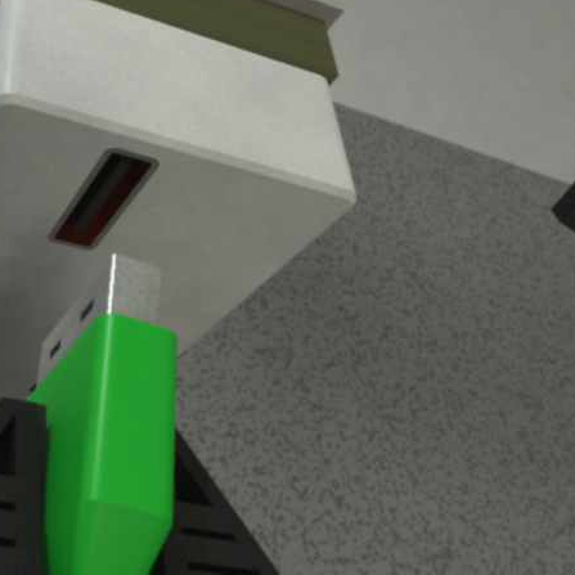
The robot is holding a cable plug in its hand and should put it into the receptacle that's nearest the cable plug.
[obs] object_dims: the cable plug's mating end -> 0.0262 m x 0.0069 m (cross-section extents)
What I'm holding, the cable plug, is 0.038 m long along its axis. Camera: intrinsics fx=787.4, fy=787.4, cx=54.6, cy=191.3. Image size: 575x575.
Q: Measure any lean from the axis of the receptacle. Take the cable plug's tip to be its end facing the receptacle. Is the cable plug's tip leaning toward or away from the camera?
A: It's leaning away from the camera.
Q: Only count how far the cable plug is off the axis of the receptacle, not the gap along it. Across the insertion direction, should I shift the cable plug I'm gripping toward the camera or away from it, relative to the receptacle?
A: I should shift it away from the camera.
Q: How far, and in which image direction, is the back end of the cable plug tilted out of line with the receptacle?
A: 5° to the left
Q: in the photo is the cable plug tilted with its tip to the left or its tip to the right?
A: right
